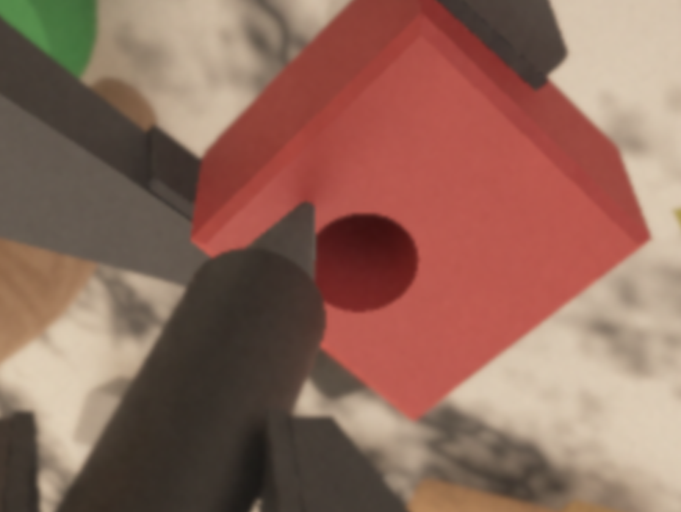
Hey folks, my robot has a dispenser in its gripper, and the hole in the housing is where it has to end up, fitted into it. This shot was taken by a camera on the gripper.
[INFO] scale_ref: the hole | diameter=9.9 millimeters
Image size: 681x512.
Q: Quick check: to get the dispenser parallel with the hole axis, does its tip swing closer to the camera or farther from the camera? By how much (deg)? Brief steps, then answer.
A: Tip at [306, 210]
30 mm back along its center line: [214, 396]
If it were straight, that would be at [302, 421]
The difference has a component of 22.1 px closer to the camera
At about 11.93 px/mm, that's 22.1 / 11.93 = 1.9 mm
Its tail end leans asin(1.9 / 30) = 4° that way, so its tip points farther from the camera
So: Closer, 4 degrees
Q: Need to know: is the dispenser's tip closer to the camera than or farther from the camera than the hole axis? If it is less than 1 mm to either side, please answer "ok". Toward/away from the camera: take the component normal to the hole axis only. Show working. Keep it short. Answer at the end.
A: Tip at [306, 210], hole at [361, 263]
Gap along the axis ≈ 0.5 mm
Pushed straight in, it lands at [306, 207]
Its miss has a component of 58.5 px closer to the camera
Scale that way ≈ 10.37 px/mm
Offset = 58.5 / 10.37 = 5.6 mm
So: Closer
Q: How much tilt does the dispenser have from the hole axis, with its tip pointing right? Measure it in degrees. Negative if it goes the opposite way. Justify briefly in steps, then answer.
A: Tip at [306, 210]
30 mm back along its center line: [214, 396]
If it were straight, that would be at [302, 421]
The difference has a component of 86.9 px left
At about 14.73 px/mm, that's 86.9 / 14.73 = 5.9 mm
Its tail end leans asin(5.9 / 30) = 11° that way, so its tip points right
So: 11
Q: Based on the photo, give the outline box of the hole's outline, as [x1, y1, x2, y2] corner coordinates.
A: [304, 212, 418, 312]
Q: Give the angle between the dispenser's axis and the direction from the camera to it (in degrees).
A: 27 degrees
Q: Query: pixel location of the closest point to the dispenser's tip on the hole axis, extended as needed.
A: [361, 266]
